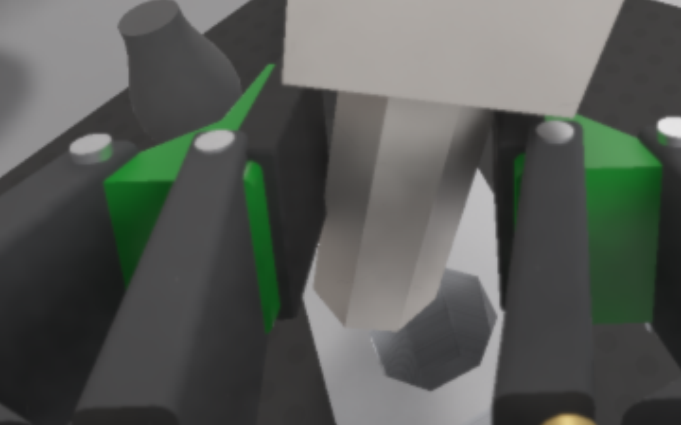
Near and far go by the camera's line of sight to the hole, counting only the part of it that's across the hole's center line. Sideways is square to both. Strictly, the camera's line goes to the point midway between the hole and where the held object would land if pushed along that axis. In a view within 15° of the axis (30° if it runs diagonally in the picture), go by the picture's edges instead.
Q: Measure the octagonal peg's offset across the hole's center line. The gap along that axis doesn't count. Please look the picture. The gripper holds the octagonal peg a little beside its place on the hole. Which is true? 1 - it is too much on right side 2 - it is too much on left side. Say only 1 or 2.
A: 2

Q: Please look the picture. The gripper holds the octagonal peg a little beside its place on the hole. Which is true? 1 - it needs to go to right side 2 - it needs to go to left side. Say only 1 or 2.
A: 1

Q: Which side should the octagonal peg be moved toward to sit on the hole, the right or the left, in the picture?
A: right

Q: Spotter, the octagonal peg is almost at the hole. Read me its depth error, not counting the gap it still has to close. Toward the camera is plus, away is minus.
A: -8.8 mm

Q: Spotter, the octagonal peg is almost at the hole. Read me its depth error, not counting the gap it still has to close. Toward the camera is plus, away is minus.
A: -8.8 mm

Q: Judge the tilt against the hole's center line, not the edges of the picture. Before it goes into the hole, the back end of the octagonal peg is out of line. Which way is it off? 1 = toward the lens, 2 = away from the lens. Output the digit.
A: 1

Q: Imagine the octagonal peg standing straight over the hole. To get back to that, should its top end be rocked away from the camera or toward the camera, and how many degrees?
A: Away from the camera, 10.2 degrees.

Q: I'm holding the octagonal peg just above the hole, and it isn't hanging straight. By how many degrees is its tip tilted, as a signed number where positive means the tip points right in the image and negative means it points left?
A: -16.9°

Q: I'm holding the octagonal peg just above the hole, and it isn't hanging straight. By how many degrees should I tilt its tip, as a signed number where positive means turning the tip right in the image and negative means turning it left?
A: 16.9°

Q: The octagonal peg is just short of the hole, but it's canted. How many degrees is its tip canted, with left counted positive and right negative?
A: +16.9°
